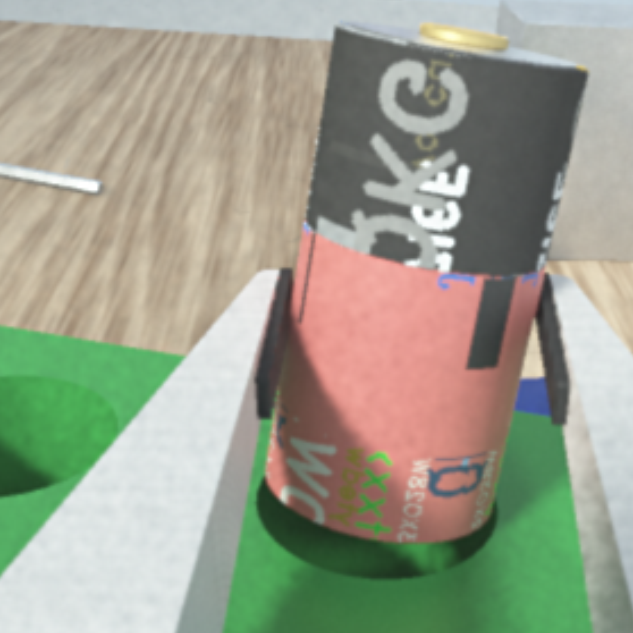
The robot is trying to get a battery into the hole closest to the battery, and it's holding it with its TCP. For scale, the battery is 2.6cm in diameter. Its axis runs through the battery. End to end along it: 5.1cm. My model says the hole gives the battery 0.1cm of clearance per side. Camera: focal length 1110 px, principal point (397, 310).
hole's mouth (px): (377, 500)
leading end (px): (378, 487)
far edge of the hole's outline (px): (382, 435)
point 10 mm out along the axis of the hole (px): (383, 426)
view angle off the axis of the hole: 54°
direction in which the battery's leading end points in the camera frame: [-0.17, 0.94, 0.29]
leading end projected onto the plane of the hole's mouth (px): (377, 503)
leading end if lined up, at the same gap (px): (378, 483)
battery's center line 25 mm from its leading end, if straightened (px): (394, 288)

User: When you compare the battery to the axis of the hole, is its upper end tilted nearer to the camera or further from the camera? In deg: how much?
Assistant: 9° further

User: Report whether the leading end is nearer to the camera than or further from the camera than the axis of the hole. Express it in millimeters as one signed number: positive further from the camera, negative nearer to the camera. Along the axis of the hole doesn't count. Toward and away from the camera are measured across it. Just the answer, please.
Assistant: -0.6
